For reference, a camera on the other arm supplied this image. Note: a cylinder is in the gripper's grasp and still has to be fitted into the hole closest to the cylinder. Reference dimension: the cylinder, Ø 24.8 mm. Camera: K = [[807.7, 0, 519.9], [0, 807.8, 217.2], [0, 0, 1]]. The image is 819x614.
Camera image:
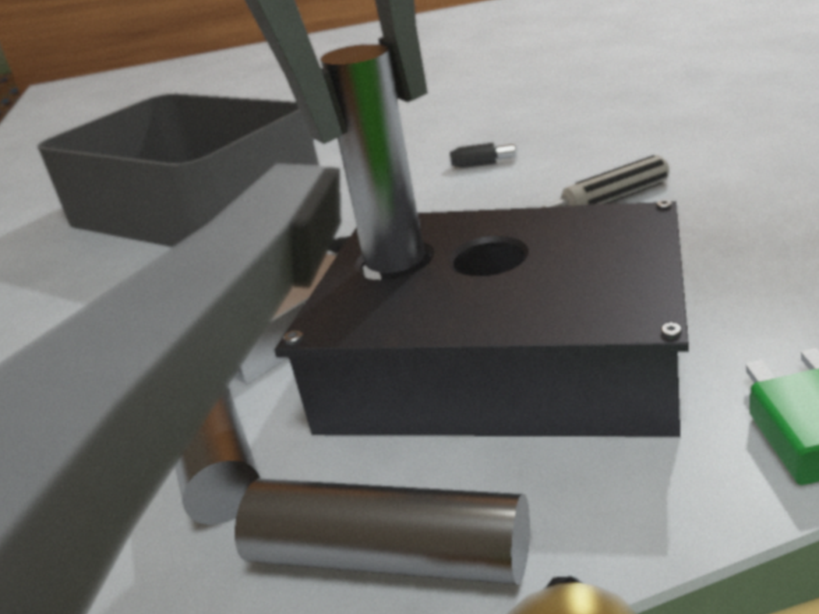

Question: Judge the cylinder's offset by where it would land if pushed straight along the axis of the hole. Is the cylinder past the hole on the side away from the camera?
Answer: No

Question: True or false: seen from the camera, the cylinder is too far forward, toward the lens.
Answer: True
